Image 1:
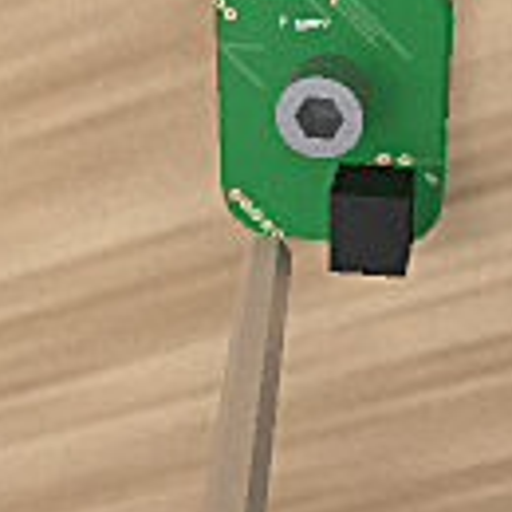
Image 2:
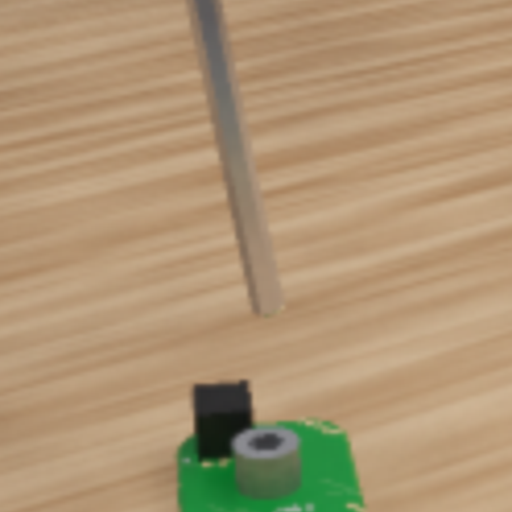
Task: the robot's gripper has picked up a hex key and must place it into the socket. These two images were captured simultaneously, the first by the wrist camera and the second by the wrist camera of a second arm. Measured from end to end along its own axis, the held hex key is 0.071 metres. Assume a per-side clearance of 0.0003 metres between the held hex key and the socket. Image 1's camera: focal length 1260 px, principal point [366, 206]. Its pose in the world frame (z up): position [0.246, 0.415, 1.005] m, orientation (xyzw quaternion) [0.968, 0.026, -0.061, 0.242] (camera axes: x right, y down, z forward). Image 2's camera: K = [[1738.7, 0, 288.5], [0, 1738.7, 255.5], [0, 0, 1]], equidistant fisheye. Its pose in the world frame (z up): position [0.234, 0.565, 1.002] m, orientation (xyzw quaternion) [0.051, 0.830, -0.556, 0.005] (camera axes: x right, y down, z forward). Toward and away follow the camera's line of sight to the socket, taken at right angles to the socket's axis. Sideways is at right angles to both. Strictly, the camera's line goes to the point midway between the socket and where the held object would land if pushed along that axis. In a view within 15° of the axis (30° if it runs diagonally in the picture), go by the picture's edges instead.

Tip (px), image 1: [268, 252]
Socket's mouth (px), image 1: [319, 118]
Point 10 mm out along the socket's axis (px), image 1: [301, 162]
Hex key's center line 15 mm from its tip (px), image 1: [254, 358]
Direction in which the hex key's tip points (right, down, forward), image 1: [0.01, -0.53, 0.85]
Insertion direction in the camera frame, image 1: [0.13, -0.46, 0.88]
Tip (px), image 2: [269, 310]
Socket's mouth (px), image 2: [266, 442]
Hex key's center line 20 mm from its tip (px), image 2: [238, 166]
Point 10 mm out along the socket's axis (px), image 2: [260, 374]
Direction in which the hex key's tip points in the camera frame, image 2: [0.19, 0.93, 0.32]
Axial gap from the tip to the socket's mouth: 16.0 mm
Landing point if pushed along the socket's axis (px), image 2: [277, 418]
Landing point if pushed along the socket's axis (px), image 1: [300, 173]
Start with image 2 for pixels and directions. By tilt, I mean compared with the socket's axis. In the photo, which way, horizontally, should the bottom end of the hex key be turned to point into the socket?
Left
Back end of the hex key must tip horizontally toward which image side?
Right
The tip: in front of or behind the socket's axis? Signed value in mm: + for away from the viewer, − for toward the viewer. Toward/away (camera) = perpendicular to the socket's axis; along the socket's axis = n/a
6.3
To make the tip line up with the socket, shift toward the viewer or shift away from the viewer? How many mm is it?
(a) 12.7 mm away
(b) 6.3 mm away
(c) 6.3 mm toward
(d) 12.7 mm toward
c
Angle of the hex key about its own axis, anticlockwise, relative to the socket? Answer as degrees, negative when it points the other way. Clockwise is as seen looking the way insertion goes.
2
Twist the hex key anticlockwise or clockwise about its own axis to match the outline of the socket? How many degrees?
Clockwise, 2 degrees
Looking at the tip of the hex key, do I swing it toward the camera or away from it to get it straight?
Away
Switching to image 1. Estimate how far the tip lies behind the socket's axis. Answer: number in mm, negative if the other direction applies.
6.5
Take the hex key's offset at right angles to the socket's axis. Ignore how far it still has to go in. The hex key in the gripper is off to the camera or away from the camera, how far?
Away from the camera, 6.5 mm.
